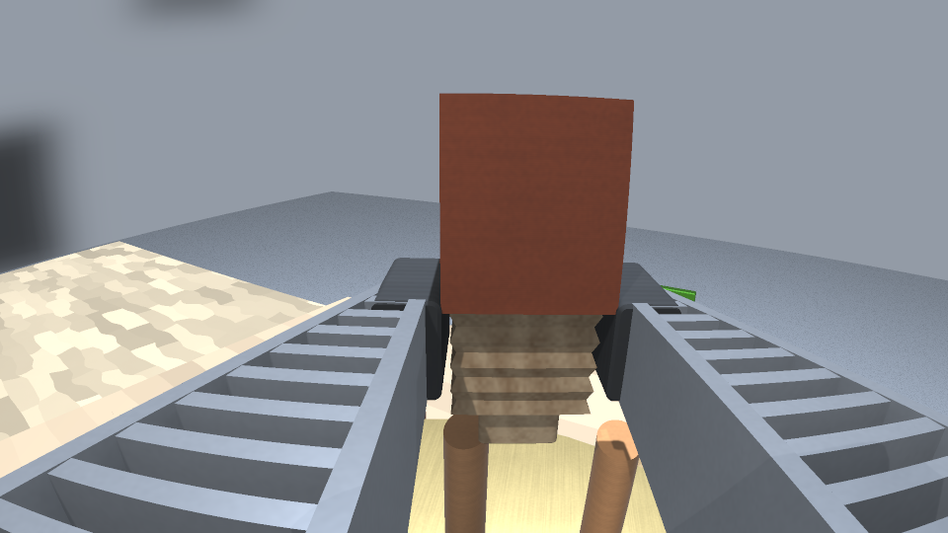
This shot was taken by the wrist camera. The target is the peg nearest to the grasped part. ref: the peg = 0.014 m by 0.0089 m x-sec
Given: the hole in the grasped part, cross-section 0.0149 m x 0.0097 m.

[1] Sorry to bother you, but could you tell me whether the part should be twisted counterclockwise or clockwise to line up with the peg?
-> Clockwise
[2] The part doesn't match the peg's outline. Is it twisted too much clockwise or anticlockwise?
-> anticlockwise
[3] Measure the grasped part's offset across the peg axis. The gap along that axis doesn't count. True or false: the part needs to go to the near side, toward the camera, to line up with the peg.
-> False
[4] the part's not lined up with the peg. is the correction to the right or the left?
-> to the left
